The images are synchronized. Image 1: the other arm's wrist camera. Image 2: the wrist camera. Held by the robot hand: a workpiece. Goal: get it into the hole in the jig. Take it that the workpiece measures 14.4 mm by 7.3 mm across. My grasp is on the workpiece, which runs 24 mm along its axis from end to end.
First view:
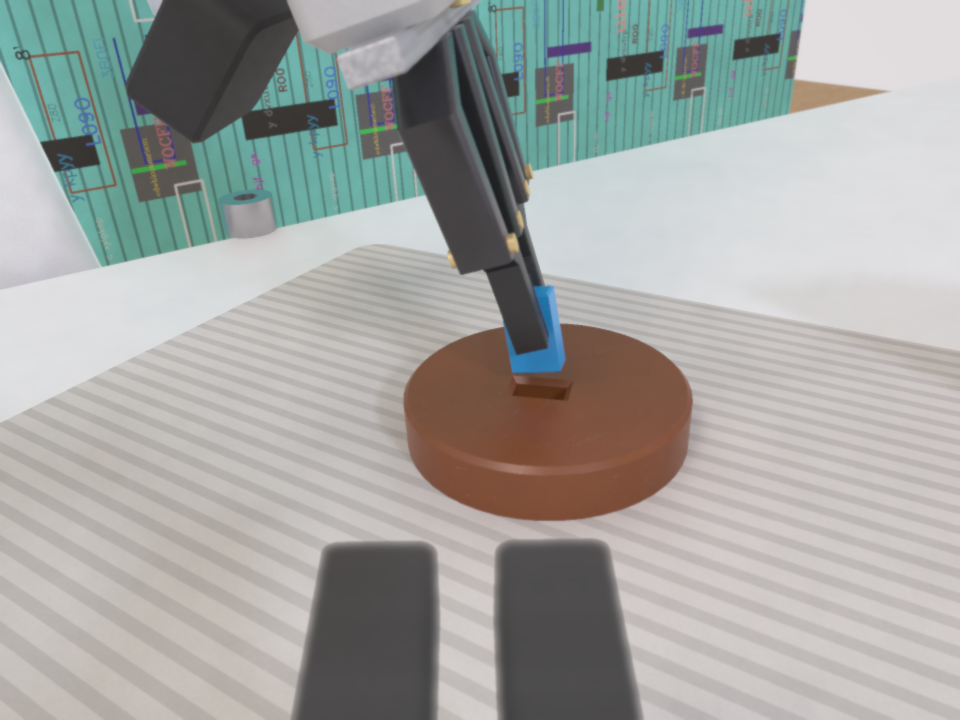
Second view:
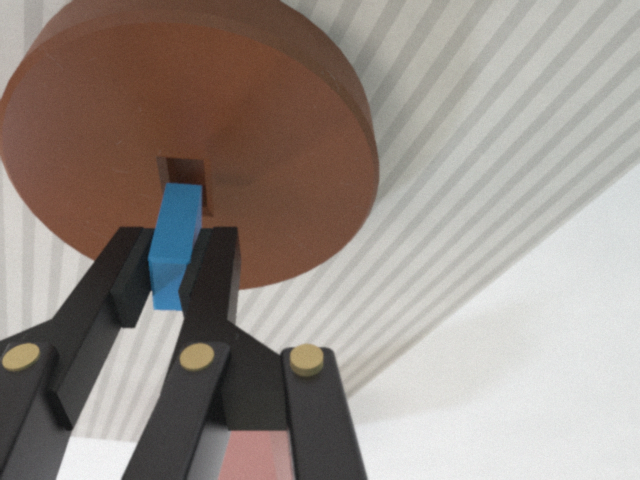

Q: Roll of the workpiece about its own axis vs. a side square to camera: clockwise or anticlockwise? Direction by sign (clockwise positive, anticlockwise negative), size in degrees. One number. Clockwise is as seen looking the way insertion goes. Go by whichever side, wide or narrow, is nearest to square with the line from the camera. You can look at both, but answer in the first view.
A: +17.4
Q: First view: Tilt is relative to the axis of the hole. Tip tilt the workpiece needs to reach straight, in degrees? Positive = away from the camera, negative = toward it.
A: +3.4°
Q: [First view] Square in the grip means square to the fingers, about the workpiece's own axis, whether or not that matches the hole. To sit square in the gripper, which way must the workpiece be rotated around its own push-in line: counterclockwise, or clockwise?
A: It must be rotated counterclockwise, by 8.9 degrees.
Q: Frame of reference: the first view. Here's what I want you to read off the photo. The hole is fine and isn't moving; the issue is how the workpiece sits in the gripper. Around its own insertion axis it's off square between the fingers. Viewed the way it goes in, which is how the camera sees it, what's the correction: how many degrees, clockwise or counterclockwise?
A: 8.9 degrees counterclockwise
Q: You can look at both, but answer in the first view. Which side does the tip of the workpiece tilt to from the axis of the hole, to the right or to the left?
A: Right
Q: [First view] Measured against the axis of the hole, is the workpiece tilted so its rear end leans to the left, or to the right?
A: Left
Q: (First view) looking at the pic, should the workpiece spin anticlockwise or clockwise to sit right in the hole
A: anticlockwise
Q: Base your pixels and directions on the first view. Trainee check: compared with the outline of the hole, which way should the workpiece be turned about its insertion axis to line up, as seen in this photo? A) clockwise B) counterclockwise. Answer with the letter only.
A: B
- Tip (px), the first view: [539, 368]
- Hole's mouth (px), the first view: [539, 387]
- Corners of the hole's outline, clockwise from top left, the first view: [516, 378], [567, 382], [563, 397], [511, 392]
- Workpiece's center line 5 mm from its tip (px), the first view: [536, 352]
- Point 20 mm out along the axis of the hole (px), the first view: [538, 327]
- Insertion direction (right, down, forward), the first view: [0.05, 0.88, 0.48]
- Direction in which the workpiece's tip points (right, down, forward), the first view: [0.18, 0.89, 0.41]
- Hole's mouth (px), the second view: [186, 188]
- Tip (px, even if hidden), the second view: [185, 208]
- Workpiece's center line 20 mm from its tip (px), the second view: [173, 271]
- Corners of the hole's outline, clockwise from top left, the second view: [164, 162], [202, 164], [206, 211], [172, 210]
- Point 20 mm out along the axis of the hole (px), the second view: [174, 255]
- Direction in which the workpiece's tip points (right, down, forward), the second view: [-0.09, -0.66, 0.74]
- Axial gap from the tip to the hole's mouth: 6.5 mm
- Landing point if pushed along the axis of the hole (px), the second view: [188, 188]
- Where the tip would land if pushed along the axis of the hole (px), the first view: [539, 387]
